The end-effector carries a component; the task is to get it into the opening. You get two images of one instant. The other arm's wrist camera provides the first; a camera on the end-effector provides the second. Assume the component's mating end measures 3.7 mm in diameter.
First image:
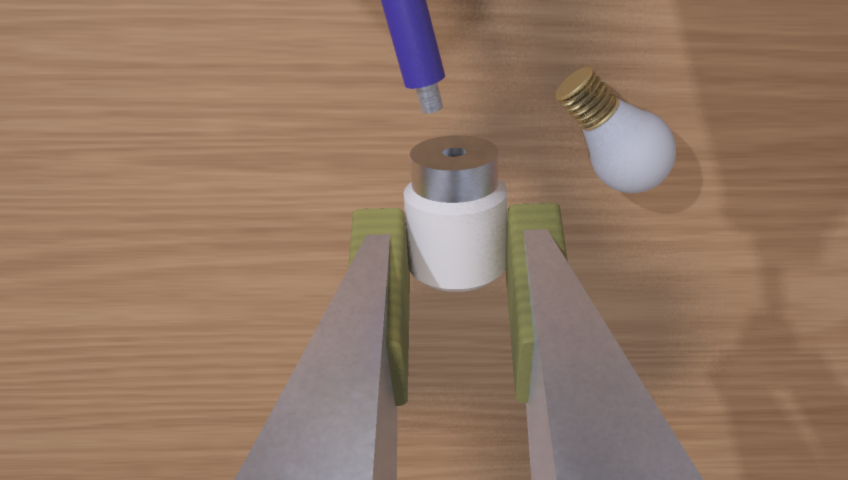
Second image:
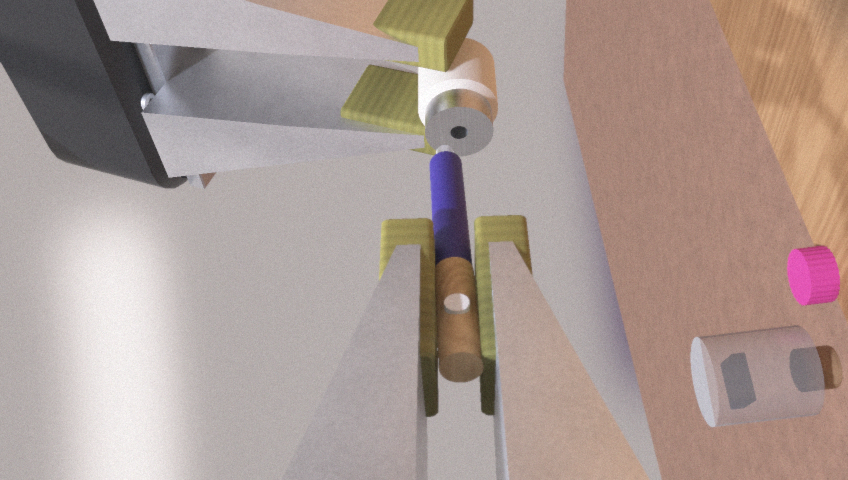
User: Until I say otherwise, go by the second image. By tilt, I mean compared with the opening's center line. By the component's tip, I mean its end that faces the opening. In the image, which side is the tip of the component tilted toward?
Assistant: Left

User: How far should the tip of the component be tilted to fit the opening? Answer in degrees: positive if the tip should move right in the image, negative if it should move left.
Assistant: +2°

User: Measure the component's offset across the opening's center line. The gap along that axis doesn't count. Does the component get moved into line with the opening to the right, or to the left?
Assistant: right

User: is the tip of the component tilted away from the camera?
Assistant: yes

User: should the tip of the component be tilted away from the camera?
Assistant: no

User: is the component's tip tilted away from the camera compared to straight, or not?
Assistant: yes

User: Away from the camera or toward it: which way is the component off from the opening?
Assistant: toward
